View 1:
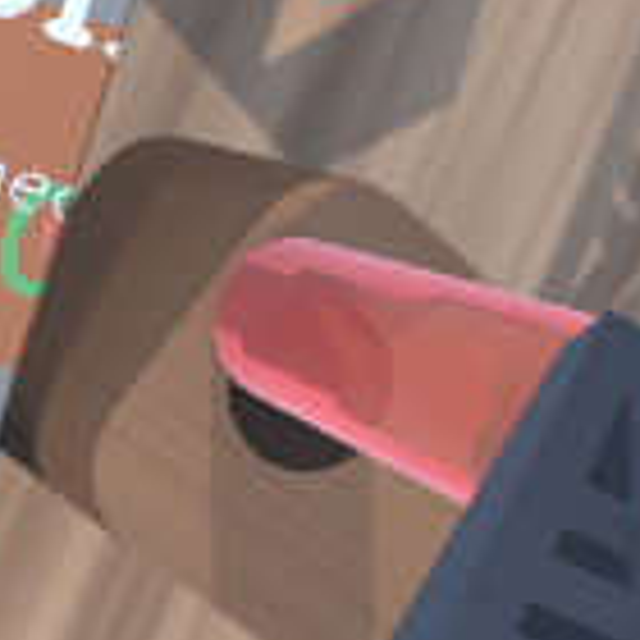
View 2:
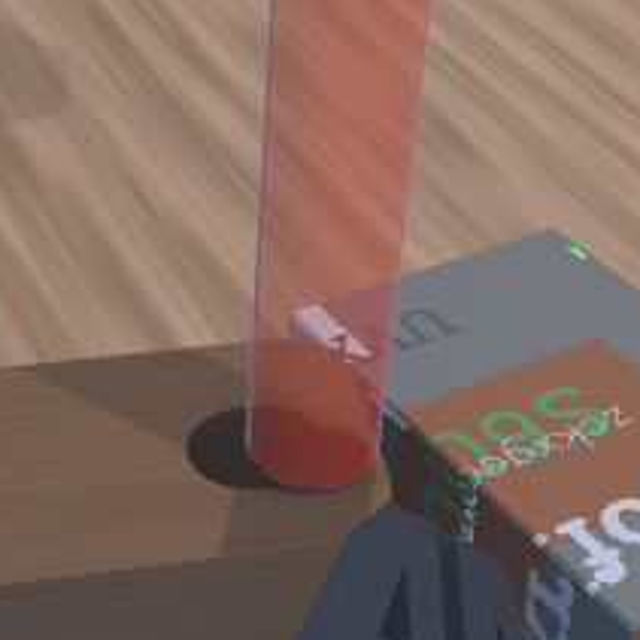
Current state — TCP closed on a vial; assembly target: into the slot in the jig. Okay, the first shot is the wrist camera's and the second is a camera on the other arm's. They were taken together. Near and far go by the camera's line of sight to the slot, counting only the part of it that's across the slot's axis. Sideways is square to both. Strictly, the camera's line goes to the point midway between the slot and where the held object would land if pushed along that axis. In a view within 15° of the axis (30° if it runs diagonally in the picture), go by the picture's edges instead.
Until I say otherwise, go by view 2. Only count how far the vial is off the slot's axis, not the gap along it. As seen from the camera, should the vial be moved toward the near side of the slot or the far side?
far

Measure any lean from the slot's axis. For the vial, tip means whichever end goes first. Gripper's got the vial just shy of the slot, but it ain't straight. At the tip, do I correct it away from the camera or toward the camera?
Away

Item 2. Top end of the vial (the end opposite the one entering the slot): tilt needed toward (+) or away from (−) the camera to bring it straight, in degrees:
2.0°

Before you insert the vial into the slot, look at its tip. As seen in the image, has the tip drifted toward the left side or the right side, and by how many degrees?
The left side, 5.0 degrees

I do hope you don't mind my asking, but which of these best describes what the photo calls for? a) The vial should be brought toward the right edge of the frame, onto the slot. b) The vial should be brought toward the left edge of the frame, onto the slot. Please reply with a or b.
b

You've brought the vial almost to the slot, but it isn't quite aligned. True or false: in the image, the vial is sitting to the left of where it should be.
False

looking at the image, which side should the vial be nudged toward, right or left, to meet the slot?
left
